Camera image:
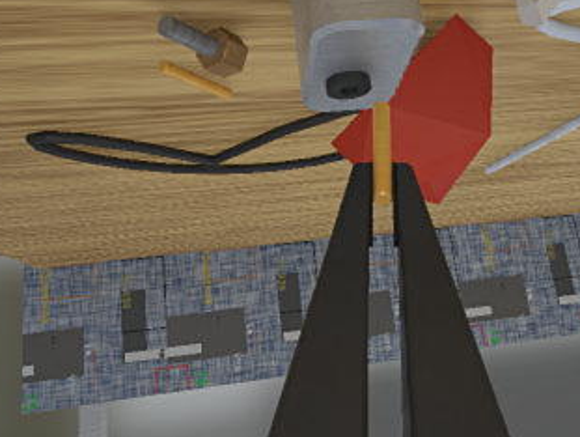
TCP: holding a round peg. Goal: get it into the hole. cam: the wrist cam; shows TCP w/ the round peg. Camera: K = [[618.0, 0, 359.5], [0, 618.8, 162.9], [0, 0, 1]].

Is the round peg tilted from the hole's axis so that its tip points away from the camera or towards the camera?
away

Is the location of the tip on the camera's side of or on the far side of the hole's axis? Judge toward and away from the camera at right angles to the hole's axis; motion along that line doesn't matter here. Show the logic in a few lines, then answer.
Tip at [381, 106], hole at [349, 90]
Gap along the axis ≈ 3.8 mm
Pushed straight in, it lands at [379, 96]
Its miss has a component of 9.5 px away from the camera
Scale that way ≈ 1.18 px/mm
Offset = 9.5 / 1.18 = 8.1 mm
So: far side

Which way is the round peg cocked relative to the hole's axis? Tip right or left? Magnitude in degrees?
5 degrees right

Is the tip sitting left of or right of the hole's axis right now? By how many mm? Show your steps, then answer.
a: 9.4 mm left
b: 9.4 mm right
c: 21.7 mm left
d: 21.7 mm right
Tip at [381, 106], hole at [349, 90]
Gap along the axis ≈ 3.8 mm
Pushed straight in, it lands at [379, 96]
Its miss has a component of 29.4 px right
Scale that way ≈ 3.14 px/mm
Offset = 29.4 / 3.14 = 9.4 mm
So: b

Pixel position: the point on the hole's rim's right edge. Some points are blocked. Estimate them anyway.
[359, 89]

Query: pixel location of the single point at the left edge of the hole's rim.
[339, 92]

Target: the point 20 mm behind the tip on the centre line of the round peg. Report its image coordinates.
[381, 147]

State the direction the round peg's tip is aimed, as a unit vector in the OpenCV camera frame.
[0.01, -0.67, 0.74]

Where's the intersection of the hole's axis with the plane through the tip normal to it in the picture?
[350, 102]

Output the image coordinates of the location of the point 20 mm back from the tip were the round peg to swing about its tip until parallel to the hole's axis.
[389, 166]
